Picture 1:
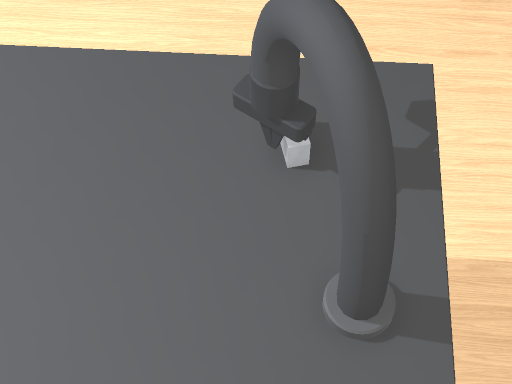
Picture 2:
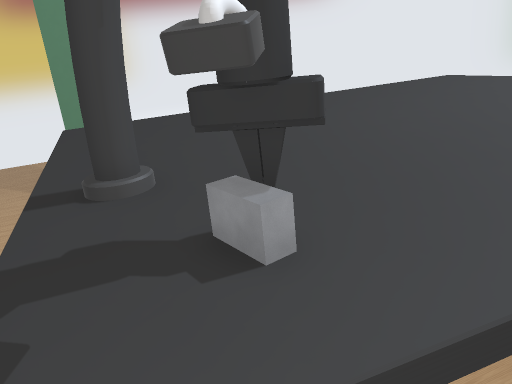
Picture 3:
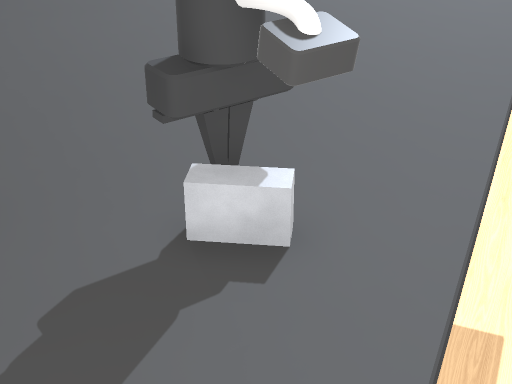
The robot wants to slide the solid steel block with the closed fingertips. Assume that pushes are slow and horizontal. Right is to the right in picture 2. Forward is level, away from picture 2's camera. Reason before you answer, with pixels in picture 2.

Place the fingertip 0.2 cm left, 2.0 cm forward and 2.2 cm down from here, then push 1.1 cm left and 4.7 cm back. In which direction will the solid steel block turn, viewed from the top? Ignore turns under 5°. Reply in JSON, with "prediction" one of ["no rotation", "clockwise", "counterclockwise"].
Center of mass: [249, 216]
Path: [265, 211] to [253, 233]
The line of the push goes through the center of mass.
The fingertip meets that side 39° from head-on, so it slides along it, and the force ends up right of the center of mass.
That turns it counterclockwise.
Answer: {"prediction": "counterclockwise"}
